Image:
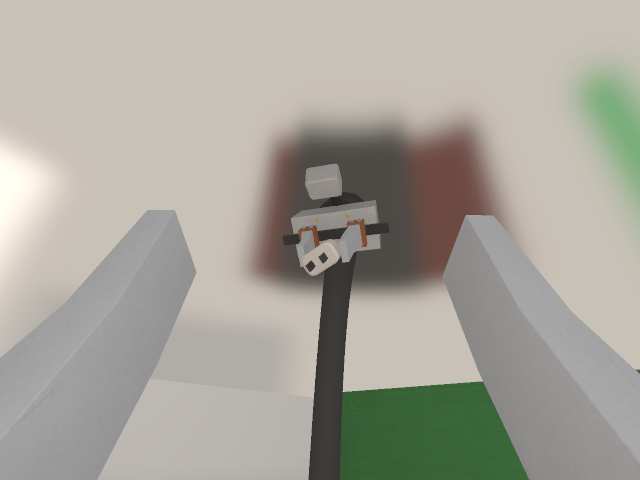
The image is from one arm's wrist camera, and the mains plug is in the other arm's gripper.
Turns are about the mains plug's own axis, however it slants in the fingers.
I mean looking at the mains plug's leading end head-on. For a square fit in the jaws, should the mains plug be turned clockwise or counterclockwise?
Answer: Clockwise

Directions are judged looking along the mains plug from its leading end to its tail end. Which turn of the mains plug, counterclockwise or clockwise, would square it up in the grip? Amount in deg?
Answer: Clockwise, 26.1 degrees

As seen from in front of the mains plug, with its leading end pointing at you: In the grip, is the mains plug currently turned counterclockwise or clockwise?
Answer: Counterclockwise

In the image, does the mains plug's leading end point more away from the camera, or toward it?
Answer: Toward

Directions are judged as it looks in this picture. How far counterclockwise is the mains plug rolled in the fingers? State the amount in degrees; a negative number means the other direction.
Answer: 26.1
